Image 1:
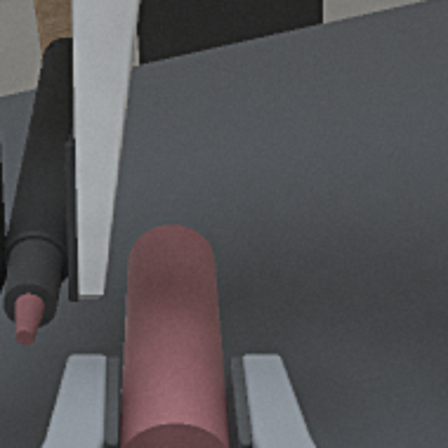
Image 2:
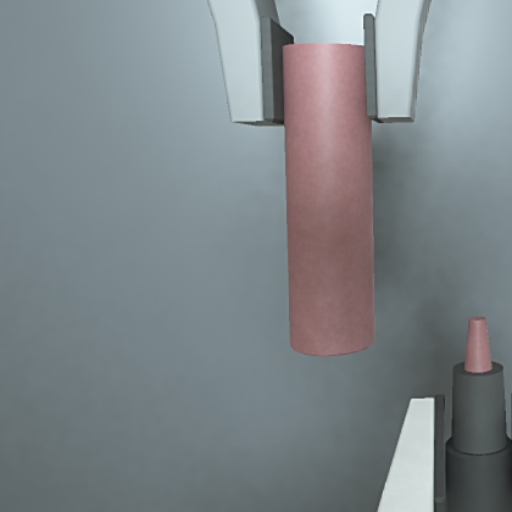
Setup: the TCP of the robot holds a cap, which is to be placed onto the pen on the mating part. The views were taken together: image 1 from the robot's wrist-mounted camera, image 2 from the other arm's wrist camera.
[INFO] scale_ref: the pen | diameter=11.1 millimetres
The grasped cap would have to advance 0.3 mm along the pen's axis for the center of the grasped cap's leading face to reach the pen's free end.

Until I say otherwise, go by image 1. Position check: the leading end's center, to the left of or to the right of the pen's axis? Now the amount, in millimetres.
24.4 mm right
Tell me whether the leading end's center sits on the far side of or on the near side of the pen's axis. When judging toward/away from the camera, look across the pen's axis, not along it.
near side
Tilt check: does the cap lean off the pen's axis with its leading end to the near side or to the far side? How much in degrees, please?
1° to the far side
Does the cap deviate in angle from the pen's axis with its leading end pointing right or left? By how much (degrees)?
1° right
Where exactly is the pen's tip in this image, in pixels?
(25, 338)
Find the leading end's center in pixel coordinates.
(171, 263)
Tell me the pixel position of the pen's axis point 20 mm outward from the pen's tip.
(13, 410)
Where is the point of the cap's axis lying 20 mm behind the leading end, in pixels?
(172, 331)
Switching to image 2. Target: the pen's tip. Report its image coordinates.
(477, 318)
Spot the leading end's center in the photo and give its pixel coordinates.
(332, 343)
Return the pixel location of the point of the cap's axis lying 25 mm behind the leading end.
(330, 199)
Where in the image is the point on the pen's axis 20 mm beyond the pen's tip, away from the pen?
(475, 216)
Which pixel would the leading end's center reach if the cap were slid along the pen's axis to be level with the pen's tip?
(332, 345)
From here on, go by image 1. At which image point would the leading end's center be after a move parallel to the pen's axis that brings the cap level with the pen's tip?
(171, 262)
